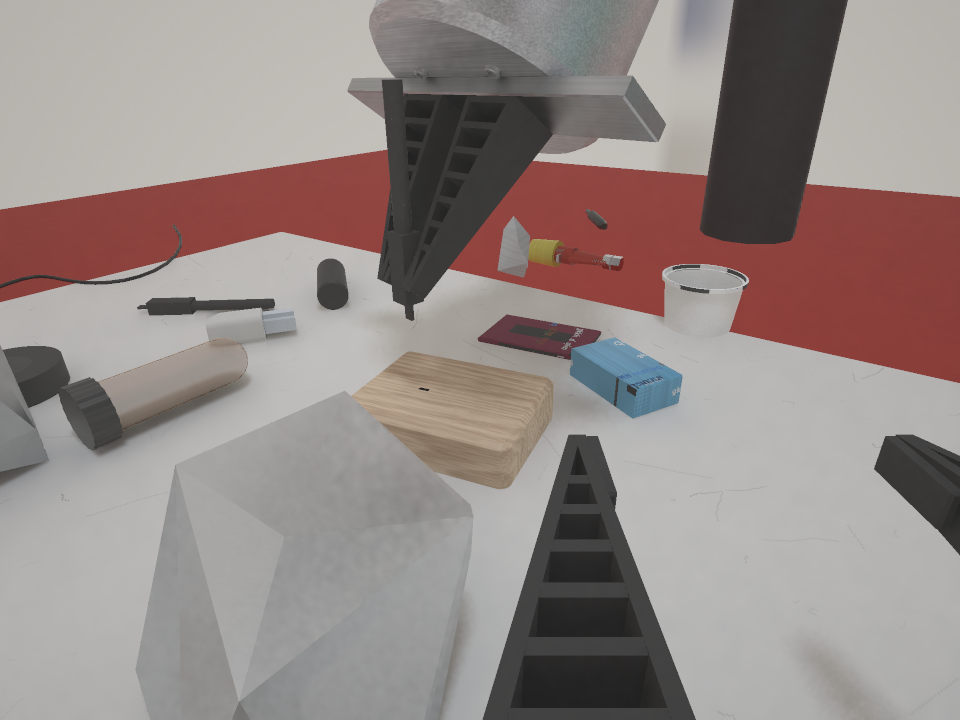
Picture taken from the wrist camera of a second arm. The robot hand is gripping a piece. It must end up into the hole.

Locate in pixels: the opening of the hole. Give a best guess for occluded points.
[423, 389]
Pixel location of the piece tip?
[409, 319]
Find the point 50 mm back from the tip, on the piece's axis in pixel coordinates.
[398, 166]
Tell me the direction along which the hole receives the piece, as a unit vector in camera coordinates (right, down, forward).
[0.02, 0.89, 0.45]
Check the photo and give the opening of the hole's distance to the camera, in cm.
21.0 cm
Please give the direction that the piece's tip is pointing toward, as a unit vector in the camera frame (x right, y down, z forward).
[0.02, 0.89, 0.45]
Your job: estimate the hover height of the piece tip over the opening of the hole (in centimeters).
2.6 cm
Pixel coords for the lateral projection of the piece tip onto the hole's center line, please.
[419, 321]
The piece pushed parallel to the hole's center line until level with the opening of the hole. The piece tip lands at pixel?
[415, 386]
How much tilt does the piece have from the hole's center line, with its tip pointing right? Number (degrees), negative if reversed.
0
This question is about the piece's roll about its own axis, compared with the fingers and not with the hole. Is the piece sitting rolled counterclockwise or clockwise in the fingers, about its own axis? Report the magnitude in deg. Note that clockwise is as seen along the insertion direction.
Unclear from this view: probably between 37 degrees clockwise and 8 degrees counterclockwise. A closer look or another angle would help.
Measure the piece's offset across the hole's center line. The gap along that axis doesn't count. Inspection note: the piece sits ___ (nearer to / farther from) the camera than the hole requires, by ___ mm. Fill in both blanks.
Farther from, 3 mm
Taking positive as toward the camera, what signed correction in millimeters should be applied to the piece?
+3 mm
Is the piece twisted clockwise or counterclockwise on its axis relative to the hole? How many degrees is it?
Can't tell exactly from this view: somewhere between 56 degrees clockwise and 11 degrees clockwise. I'd look again from closer, or from another side.
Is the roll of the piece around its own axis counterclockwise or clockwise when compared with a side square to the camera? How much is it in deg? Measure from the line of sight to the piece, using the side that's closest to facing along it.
Can't tell exactly from this view: probably between 16 degrees counterclockwise and 61 degrees counterclockwise. I'd look again from closer, or from another side.
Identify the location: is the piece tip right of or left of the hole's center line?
left
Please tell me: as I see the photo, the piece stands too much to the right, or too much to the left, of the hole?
Too much to the left
